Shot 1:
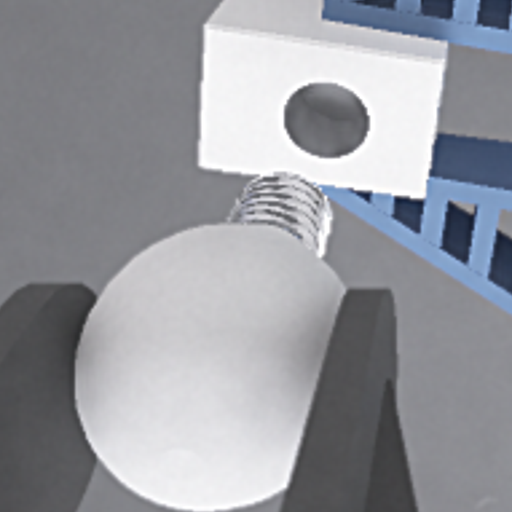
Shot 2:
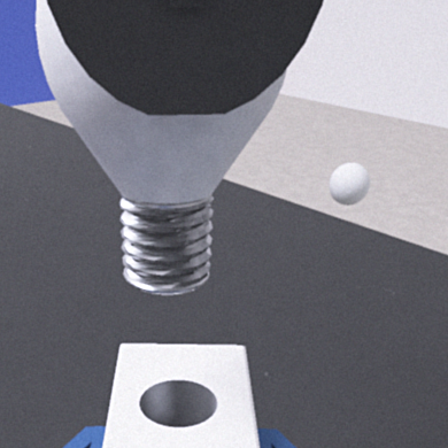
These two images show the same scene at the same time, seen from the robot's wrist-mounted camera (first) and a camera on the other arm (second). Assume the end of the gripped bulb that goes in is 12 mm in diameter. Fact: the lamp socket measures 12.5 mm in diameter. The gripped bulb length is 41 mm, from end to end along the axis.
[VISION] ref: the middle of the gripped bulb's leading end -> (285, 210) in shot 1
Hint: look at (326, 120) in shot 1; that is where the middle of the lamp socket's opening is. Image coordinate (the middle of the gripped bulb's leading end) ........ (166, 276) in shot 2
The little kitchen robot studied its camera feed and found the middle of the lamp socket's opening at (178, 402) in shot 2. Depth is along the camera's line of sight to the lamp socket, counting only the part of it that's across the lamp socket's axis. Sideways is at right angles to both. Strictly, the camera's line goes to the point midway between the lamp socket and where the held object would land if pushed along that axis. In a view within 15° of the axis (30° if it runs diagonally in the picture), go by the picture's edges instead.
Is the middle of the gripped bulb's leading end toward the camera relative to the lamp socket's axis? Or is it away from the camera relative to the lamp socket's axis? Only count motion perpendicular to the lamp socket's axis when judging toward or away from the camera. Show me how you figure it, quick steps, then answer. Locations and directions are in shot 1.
Shot 1: leading end at (285, 210), lamp socket at (326, 120)
Shot 2: leading end at (166, 276), lamp socket at (178, 402)
Let g be the gap along the axis, d the offset away from shot 1's camera, and s the offset to the right in shot 1
s ≈ -0.6 mm
In shot 1 it looks 12.1 mm out along the axis: 0.49 g + 0.87 d = 12.1
In shot 2 it looks 17.3 mm out along the axis: 0.79 g + 0.15 d - 0.59 s = 17.3
Solving: g = 21.1 mm, d = 2.0 mm
=> away
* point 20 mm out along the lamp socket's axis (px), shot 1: (296, 195)
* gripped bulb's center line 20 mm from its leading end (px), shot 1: (243, 312)
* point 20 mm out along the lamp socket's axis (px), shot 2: (179, 287)
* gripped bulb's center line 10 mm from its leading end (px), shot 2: (166, 203)
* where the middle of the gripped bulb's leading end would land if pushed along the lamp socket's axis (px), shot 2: (167, 398)
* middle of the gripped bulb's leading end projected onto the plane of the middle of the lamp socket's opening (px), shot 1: (317, 130)
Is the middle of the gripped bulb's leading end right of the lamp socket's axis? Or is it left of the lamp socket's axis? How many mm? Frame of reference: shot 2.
left, 1.7 mm
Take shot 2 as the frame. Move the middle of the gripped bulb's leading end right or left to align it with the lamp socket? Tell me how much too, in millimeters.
right, 1.7 mm
